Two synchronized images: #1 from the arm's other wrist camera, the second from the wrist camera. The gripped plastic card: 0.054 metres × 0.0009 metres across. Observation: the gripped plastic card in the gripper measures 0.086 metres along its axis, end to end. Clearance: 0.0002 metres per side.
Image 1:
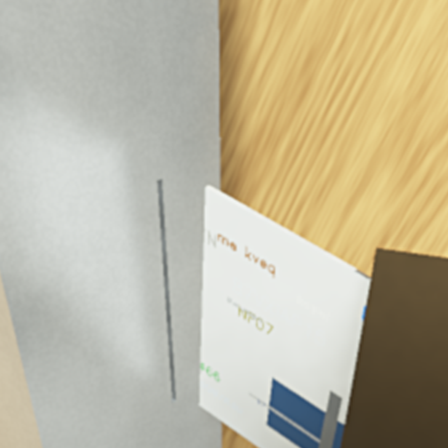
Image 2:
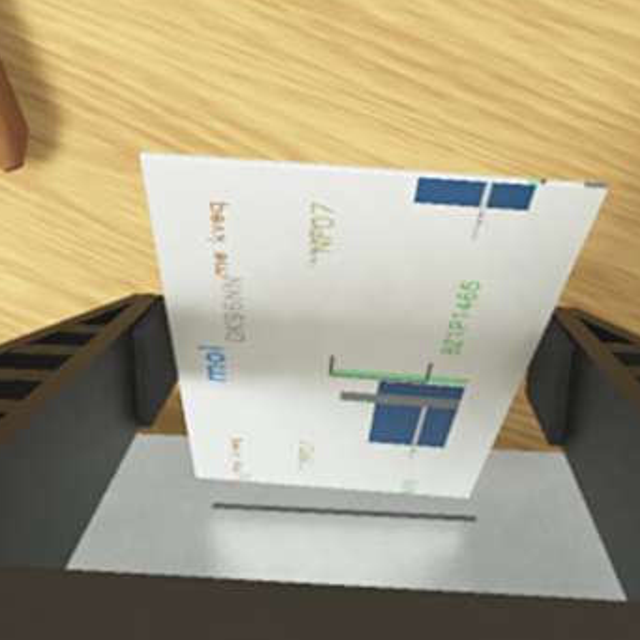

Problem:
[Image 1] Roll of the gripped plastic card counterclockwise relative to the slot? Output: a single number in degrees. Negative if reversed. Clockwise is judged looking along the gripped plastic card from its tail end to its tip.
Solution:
0
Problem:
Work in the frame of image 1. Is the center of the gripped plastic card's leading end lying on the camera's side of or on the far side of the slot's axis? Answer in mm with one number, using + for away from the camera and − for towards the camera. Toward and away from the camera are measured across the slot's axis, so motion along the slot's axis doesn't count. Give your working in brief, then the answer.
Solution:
Image 1: tip at (203, 308), slot at (167, 304)
Image 2: tip at (331, 485), slot at (343, 512)
Let g be the gap along the axis, d the offset away from image 1's camera, and s the offset downward in image 1
s ≈ -2.7 mm
In image 1 it looks 6.4 mm out along the axis: 0.78 g + 0.63 d + 0.01 s = 6.4
In image 2 it looks -2.3 mm across the axis (right is positive): 0.71 d + 0.71 s = -2.3
Solving: g = 8.7 mm, d = -0.5 mm
Answer: -0.5
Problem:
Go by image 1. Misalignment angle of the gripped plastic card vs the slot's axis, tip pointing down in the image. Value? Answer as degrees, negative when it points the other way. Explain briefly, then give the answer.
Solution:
Tip at (203, 308)
30 mm back along its center line: (315, 381)
If it were straight, that would be at (319, 370)
The difference has a component of 11.2 px down in the image
At about 5.2 px/mm, that's 11.2 / 5.2 = 2.2 mm
Its tail end leans asin(2.2 / 30) = 4° that way, so its tip points up in the image
Answer: -4
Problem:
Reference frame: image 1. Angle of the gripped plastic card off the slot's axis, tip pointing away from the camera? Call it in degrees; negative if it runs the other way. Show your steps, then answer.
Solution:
Tip at (203, 308)
30 mm back along its center line: (315, 381)
If it were straight, that would be at (319, 370)
The difference has a component of 1.2 px away from the camera
At about 2.26 px/mm, that's 1.2 / 2.26 = 0.5 mm
Its tail end leans asin(0.5 / 30) = 1° that way, so its tip points towards the camera
Answer: -1
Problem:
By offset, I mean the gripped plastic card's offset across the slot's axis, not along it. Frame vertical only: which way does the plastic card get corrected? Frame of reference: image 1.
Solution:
Toward the bottom
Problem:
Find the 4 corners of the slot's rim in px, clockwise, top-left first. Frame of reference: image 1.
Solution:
(157, 186), (162, 184), (175, 397), (172, 399)
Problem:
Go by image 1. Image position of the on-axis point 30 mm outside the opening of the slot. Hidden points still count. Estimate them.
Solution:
(278, 364)
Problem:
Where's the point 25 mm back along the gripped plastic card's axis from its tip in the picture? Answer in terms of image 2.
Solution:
(339, 424)
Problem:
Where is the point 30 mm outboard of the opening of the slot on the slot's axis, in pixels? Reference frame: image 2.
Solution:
(344, 437)
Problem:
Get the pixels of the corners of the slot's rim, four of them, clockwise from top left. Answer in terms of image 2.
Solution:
(218, 503), (471, 515), (472, 521), (217, 508)
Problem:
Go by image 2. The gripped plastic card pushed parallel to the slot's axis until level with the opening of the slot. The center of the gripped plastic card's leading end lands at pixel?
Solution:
(332, 505)
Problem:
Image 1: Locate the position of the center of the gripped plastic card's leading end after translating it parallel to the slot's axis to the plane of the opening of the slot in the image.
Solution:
(172, 292)
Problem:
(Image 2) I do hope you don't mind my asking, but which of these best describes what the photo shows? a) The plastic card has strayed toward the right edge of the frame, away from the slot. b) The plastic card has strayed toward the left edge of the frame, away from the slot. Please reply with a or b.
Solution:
b
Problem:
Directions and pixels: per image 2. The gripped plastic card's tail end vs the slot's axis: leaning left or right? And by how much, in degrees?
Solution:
4 deg right
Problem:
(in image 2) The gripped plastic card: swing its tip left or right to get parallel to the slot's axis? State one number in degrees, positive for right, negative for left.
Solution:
+4
